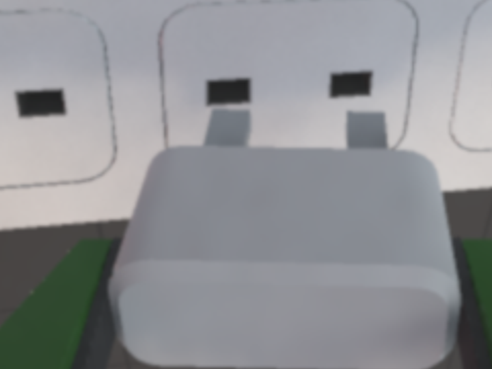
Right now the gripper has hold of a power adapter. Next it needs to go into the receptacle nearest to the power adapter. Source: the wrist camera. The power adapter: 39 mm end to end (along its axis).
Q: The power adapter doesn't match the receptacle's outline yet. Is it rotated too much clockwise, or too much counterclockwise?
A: It's rotated too much counterclockwise.
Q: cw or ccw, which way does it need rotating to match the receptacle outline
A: cw
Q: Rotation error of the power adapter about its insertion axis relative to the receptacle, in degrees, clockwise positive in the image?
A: -2
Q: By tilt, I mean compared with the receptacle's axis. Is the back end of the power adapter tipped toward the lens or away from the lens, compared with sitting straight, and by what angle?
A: Toward the lens, 2°
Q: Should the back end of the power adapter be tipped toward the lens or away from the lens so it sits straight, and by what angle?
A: Away from the lens, 2°
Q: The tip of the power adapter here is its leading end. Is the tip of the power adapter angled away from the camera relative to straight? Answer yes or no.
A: yes
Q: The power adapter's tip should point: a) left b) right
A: a
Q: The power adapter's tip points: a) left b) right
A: b
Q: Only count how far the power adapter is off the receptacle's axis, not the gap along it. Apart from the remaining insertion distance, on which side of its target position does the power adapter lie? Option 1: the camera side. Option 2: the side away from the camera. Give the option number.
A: 1
